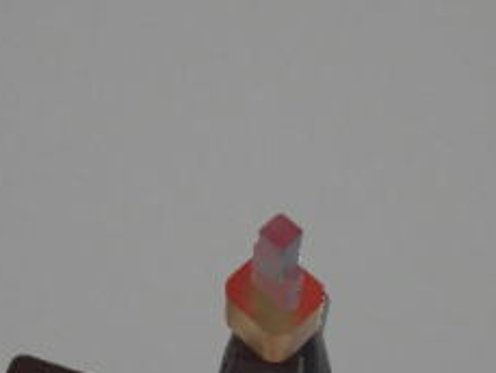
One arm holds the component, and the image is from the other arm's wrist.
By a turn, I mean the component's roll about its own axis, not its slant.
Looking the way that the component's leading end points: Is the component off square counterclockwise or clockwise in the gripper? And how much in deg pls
counterclockwise, 32 degrees

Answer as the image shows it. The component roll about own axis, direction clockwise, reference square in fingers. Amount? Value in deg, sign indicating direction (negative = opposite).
+32

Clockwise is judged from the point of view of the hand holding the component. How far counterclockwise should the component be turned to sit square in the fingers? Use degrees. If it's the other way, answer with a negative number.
-32

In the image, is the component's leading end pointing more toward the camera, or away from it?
toward
